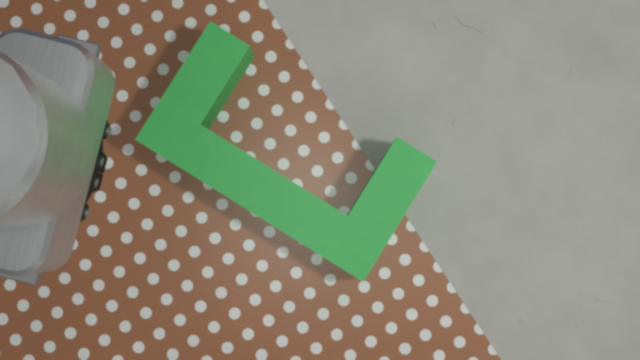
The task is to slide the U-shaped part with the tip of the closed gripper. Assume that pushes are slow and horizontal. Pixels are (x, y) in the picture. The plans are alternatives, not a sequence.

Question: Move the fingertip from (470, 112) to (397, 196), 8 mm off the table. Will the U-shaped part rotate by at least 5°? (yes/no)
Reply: yes

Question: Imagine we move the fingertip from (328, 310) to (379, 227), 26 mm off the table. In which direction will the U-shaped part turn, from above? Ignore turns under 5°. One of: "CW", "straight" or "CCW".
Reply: CCW

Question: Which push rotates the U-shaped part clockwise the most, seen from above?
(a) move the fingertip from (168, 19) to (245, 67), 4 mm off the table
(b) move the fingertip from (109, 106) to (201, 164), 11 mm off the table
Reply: (a)

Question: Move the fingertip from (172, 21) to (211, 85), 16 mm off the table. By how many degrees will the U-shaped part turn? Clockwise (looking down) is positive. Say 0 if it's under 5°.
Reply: 0

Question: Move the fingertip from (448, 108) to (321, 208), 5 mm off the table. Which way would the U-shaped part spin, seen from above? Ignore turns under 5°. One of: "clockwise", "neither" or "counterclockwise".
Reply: clockwise

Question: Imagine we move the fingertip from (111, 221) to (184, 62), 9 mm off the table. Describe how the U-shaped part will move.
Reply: It slides, and turns clockwise by about 35° (seen from above).

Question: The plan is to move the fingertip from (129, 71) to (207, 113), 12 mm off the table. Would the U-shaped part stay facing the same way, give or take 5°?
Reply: Yes.

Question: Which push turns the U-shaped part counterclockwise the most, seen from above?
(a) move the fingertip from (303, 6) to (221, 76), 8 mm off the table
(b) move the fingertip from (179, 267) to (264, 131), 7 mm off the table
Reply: (a)
